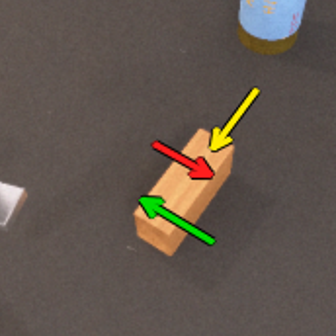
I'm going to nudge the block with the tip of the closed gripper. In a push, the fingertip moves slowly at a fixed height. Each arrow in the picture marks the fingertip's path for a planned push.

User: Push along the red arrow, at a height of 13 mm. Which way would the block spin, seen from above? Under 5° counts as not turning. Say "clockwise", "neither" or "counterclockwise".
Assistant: clockwise
